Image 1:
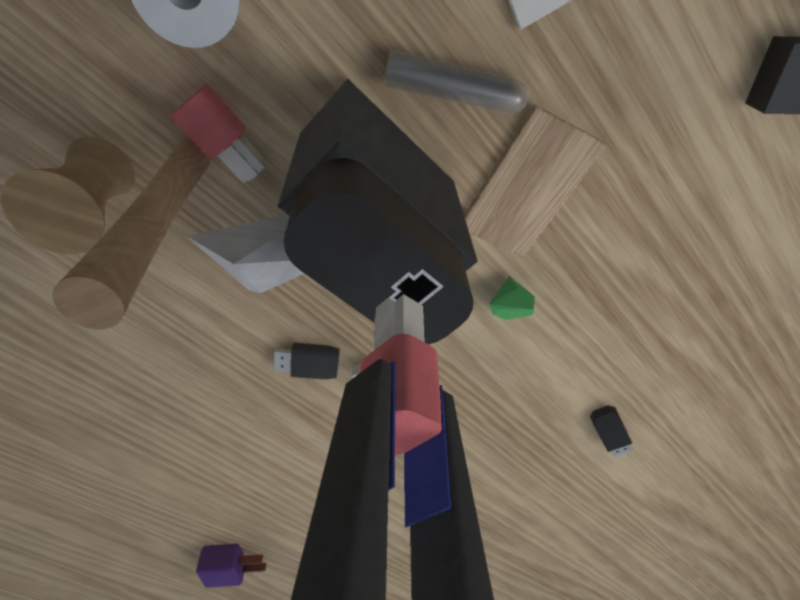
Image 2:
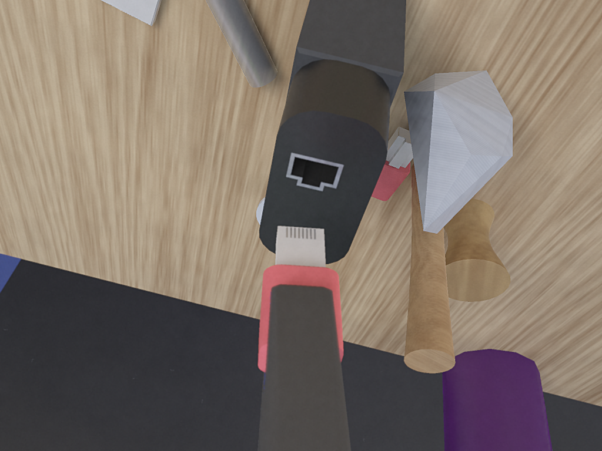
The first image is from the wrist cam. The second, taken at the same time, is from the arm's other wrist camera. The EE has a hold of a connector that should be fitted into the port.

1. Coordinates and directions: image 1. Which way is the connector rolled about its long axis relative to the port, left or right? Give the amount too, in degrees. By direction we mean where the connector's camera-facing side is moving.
left, 5 degrees

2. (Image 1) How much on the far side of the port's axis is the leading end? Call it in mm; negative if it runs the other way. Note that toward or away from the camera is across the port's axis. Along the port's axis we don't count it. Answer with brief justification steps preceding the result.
Image 1: leading end at (398,311), port at (415,292)
Image 2: leading end at (299,235), port at (314,170)
Let g be the gap along the axis, d the offset away from image 1's camera, and s the offset to the right in image 1
s ≈ -5.2 mm
In image 1 it looks 4.5 mm out along the axis: 0.6 g + 0.8 d + 0.02 s = 4.5
In image 2 it looks 16.9 mm out along the axis: 0.69 g - 0.52 d - 0.51 s = 16.9
Solving: g = 16.0 mm, d = -6.2 mm
Final answer: -6.2

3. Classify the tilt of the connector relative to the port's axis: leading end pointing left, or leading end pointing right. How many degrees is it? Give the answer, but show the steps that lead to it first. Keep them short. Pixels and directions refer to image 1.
Leading end at (398,311)
30 mm back along its center line: (398,411)
If it were straight, that would be at (404,398)
The difference has a component of 7.7 px left
At about 4.59 px/mm, that's 7.7 / 4.59 = 1.7 mm
Its tail end leans asin(1.7 / 30) = 3° that way, so its leading end points right
Final answer: right, 3 degrees

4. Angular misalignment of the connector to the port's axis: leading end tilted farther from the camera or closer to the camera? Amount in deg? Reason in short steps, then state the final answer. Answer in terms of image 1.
If it were straight, the connector would be seen about 39° from end-on
It's seen about 47° from end-on
Its tail end leans 47 - 39 = 8° farther from the camera, so its leading end points closer to the camera
Final answer: closer, 8 degrees

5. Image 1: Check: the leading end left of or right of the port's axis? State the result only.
left

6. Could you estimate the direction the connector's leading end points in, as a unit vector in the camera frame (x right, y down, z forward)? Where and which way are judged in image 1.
[0.00, -0.72, 0.69]

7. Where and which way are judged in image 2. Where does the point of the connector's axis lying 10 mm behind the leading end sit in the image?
(299,265)

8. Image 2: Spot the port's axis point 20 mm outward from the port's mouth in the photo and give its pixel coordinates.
(303,227)

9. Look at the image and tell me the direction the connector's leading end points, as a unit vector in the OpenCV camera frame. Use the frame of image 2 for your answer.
[0.00, -0.72, 0.69]

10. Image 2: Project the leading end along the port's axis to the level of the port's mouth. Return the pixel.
(308,191)

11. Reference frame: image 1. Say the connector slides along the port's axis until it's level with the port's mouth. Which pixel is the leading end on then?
(396,276)

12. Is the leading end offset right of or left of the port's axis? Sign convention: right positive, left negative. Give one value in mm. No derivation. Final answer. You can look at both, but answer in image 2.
-0.6
